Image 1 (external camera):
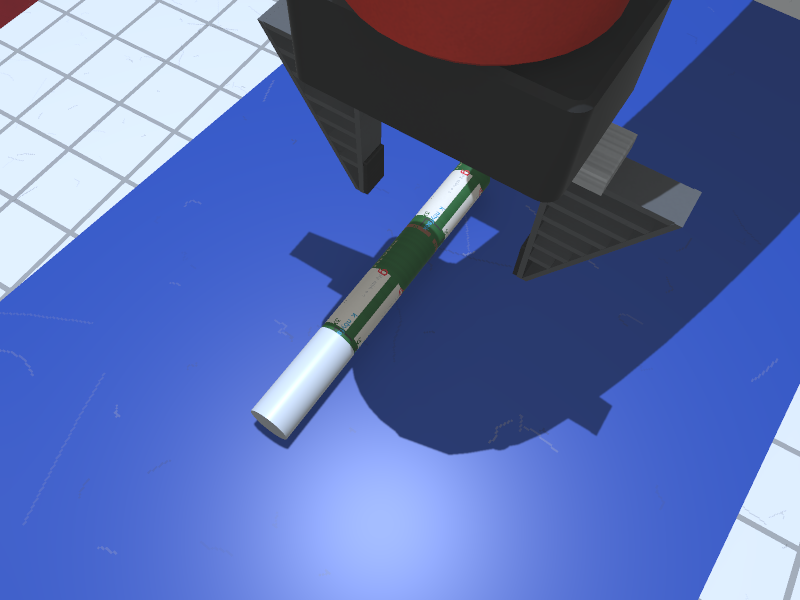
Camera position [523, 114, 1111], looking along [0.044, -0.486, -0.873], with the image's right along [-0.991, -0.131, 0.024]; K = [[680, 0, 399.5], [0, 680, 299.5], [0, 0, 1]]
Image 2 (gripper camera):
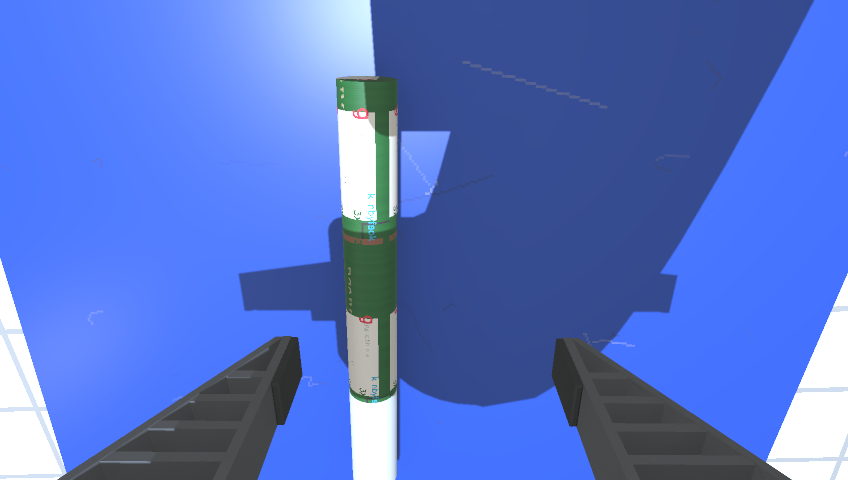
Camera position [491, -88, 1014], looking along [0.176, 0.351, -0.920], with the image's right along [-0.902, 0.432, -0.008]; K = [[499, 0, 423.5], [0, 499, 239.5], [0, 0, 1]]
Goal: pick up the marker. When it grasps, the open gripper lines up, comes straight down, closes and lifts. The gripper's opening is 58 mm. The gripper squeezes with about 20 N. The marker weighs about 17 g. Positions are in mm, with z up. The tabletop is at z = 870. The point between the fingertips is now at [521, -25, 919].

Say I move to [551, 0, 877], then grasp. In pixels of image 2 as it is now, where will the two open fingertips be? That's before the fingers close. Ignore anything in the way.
[292, 367] and [465, 368]

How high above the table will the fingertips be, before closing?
7 mm

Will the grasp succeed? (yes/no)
yes

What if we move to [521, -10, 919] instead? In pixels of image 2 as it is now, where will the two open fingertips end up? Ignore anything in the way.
[334, 403] and [575, 405]
